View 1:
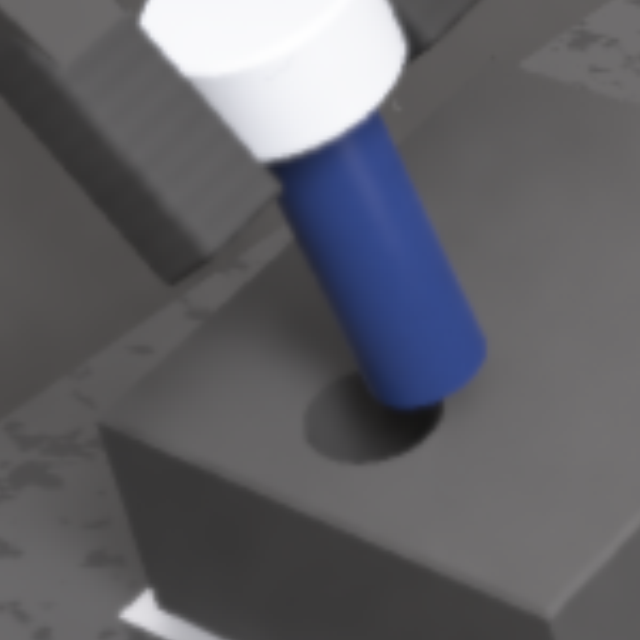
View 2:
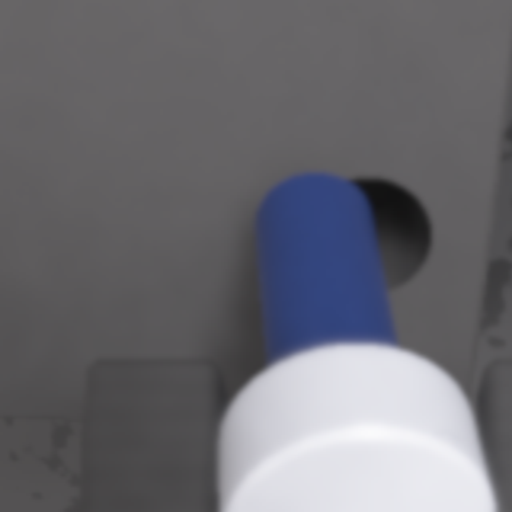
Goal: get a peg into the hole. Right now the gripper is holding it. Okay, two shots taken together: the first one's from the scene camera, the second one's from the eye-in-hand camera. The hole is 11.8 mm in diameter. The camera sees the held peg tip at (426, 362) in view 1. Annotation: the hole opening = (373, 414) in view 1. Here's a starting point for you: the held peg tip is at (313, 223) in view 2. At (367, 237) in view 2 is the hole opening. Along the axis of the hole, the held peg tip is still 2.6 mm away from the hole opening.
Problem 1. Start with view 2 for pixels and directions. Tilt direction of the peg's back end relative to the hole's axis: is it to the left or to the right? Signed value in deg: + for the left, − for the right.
-5

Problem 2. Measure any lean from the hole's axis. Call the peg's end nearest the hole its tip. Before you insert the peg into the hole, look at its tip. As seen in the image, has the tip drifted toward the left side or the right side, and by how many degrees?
The left side, 5 degrees

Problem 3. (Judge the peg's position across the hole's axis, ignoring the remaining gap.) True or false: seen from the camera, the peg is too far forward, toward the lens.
True

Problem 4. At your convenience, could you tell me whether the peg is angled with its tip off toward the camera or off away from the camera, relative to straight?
Toward

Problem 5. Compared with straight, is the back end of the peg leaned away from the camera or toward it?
Away from the camera

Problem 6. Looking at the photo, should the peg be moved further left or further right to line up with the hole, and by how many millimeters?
Further right, 4.8 mm

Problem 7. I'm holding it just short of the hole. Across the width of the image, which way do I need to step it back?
To the right.
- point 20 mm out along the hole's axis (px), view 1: (319, 225)
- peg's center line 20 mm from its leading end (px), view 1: (338, 179)
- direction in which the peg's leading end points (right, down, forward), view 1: [0.41, 0.79, 0.46]
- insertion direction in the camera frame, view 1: [0.27, 0.82, 0.51]
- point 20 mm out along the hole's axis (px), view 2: (374, 348)
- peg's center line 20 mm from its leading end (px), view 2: (334, 362)
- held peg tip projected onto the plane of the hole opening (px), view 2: (313, 211)
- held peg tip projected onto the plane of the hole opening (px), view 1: (433, 386)

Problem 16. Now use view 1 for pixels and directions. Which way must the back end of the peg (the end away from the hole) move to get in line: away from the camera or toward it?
Toward it

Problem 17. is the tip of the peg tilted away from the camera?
no
